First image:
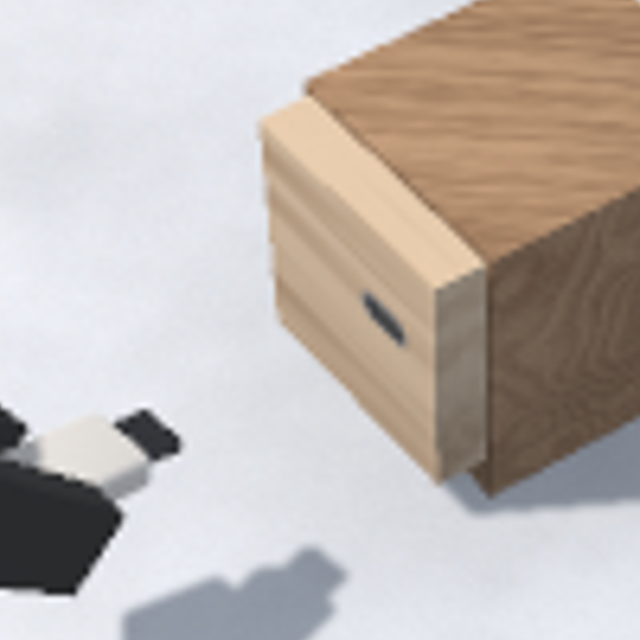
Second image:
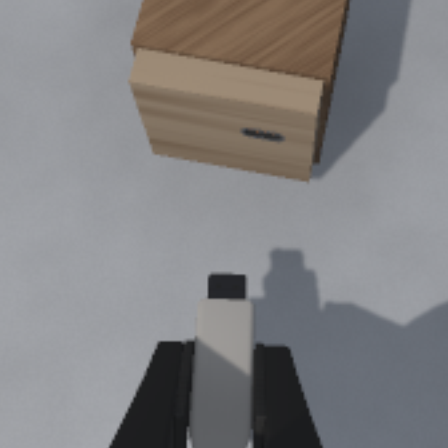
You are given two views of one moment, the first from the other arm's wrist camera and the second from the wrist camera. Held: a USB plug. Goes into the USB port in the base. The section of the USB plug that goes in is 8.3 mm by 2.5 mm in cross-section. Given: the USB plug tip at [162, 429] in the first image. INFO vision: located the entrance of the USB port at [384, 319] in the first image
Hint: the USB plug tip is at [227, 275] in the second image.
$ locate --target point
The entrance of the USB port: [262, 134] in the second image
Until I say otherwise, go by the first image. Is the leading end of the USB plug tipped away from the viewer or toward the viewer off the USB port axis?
away

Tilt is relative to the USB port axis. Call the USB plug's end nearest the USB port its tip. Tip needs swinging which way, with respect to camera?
Toward the camera.

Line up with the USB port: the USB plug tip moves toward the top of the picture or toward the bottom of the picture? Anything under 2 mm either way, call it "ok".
ok

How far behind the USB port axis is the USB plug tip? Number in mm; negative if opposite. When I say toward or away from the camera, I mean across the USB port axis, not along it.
1.1

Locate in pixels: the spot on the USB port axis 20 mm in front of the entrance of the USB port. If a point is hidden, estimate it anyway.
[258, 382]

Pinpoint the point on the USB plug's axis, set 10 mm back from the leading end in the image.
[104, 457]

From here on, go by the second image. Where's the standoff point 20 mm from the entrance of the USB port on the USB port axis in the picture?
[245, 215]

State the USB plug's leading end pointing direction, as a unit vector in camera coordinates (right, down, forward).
[0.01, -0.87, 0.49]

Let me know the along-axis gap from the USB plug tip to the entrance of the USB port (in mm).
34.4

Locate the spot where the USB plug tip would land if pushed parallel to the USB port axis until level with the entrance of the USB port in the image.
[258, 135]

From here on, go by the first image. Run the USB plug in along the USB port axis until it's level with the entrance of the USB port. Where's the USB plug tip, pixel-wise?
[380, 318]

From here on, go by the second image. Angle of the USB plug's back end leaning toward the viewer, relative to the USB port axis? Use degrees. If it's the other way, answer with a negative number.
14

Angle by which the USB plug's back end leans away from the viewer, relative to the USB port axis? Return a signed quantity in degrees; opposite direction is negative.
-14
